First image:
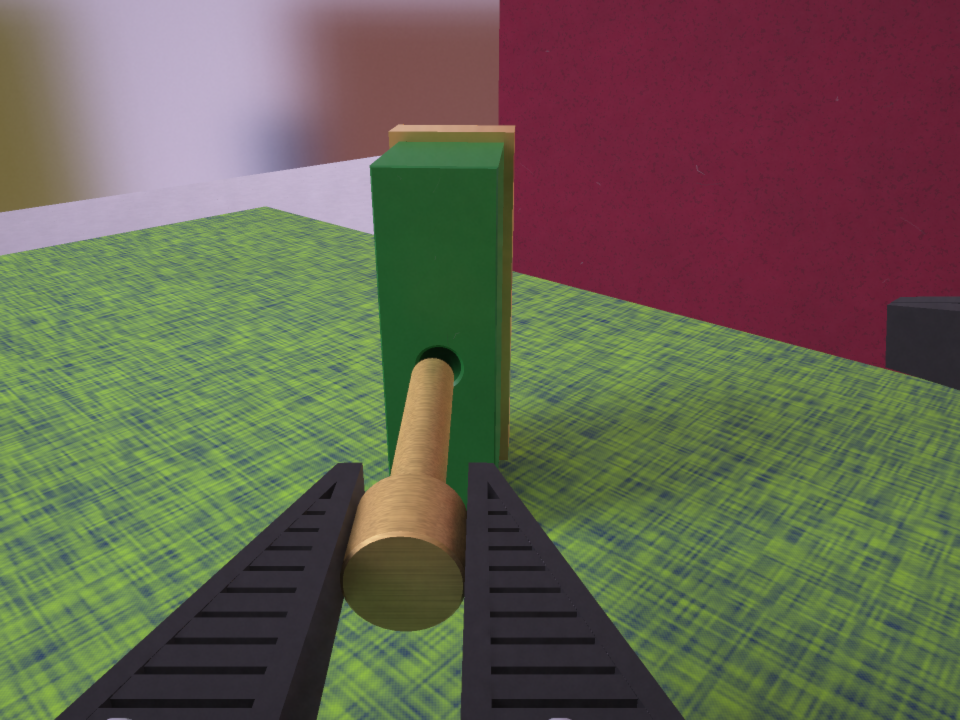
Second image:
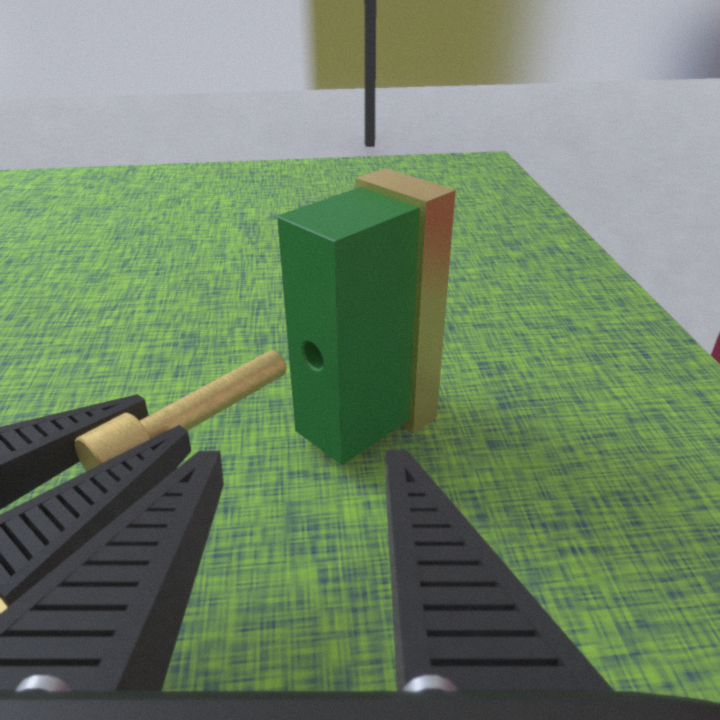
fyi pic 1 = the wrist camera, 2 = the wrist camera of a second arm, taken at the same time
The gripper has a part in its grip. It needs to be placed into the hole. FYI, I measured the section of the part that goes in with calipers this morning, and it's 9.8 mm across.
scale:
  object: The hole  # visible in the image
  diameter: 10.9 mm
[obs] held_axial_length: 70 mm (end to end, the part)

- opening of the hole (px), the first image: (439, 367)
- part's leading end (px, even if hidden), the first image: (432, 376)
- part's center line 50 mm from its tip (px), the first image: (414, 503)
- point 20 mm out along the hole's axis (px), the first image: (429, 405)
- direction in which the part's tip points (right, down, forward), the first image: [0.00, -0.40, 0.92]
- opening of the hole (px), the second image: (312, 355)
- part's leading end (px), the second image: (278, 362)
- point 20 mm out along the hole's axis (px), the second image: (268, 378)
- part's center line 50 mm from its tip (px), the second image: (153, 432)
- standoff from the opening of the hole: 1.55 cm
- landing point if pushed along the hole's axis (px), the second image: (312, 344)
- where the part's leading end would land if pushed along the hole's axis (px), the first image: (440, 349)
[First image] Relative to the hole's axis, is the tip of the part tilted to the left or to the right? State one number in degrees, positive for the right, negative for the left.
-3.3
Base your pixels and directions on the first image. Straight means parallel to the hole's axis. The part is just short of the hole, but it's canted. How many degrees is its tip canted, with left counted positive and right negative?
+3.3°
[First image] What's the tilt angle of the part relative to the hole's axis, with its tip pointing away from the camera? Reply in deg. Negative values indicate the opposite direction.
1.8
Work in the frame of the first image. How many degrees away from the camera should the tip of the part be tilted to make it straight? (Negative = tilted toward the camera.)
-1.8°
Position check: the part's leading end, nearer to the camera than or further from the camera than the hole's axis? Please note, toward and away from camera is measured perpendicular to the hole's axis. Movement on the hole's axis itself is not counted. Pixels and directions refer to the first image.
nearer
